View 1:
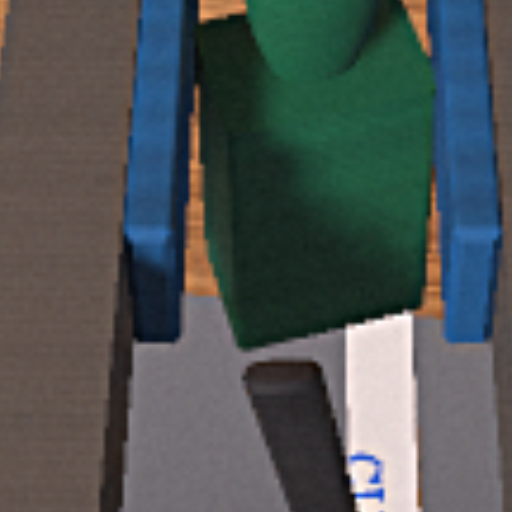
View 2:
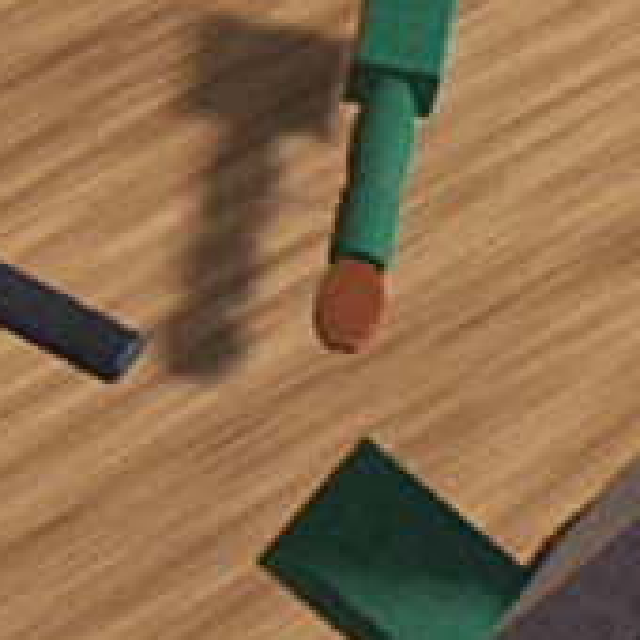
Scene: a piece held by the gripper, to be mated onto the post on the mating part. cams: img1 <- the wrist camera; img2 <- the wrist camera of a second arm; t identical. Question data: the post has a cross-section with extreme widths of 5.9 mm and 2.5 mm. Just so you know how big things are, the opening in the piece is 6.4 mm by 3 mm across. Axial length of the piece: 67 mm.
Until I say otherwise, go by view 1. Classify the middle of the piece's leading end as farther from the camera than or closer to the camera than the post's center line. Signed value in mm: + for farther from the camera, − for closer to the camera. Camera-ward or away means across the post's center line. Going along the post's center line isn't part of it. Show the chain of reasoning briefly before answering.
View 1: leading end at x=313, y=277, post at x=282, y=373
View 2: leading end at x=308, y=498, post at x=130, y=362
Let g be the gap along the axis, d the offset away from view 1's camera, and s the offset to the right in view 1
s ≈ 3.8 mm
In view 1 it looks 5.2 mm out along the axis: 0.34 g + 0.94 d - 0.04 s = 5.2
In view 2 it looks 18.2 mm out along the axis: 0.97 g + 0.21 d - 0.08 s = 18.2
Solving: g = 19.4 mm, d = -1.3 mm
Final answer: -1.3

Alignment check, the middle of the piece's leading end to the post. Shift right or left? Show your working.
Leading end at x=313, y=277, post at x=282, y=373
Gap along the axis ≈ 19.3 mm
Pushed straight on, it lands at x=337, y=374
Its miss has a component of 52.6 px right
Scale that way ≈ 13.81 px/mm
Offset = 52.6 / 13.81 = 3.8 mm
Final answer: left

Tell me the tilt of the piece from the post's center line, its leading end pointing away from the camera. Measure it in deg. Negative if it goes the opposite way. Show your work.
Leading end at x=313, y=277
20 mm back along its center line: x=314, y=72
If it were straight, that would be at x=282, y=147
The difference has a component of 69.9 px farther from the camera
At about 15.72 px/mm, that's 69.9 / 15.72 = 4.4 mm
Its tail end leans asin(4.4 / 20) = 13° that way, so its leading end points closer to the camera
Final answer: -13

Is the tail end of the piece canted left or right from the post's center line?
right

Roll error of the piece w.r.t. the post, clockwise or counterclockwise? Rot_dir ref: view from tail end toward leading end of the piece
counterclockwise

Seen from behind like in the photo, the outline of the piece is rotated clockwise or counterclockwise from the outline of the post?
counterclockwise

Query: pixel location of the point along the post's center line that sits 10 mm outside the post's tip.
x=267, y=326

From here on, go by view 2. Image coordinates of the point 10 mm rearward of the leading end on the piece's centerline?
x=403, y=578

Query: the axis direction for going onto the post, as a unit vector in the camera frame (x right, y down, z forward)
[-0.81, -0.44, 0.37]

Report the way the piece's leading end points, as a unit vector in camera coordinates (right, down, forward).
[-0.74, -0.64, 0.21]

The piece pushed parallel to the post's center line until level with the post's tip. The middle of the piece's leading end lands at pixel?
x=107, y=391
